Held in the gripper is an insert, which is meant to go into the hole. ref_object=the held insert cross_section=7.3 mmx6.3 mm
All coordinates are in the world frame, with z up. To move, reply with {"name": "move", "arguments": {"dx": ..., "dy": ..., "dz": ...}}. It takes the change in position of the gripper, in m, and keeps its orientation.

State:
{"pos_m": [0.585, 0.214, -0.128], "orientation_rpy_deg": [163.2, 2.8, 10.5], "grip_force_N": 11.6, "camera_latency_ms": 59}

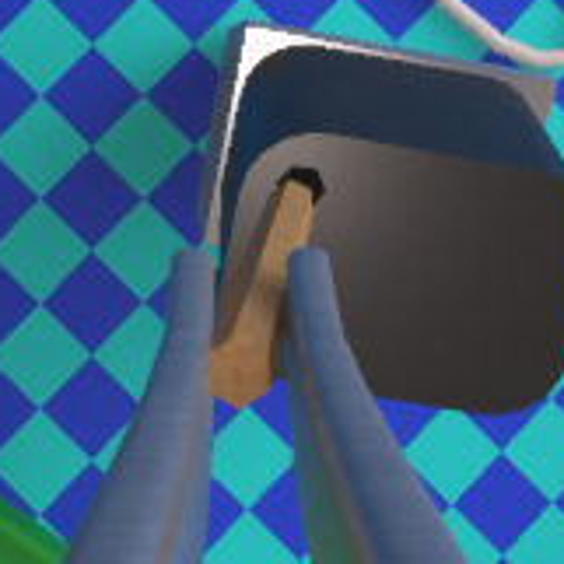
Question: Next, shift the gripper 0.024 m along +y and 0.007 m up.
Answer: {"name": "move", "arguments": {"dx": 0.000, "dy": 0.024, "dz": 0.007}}
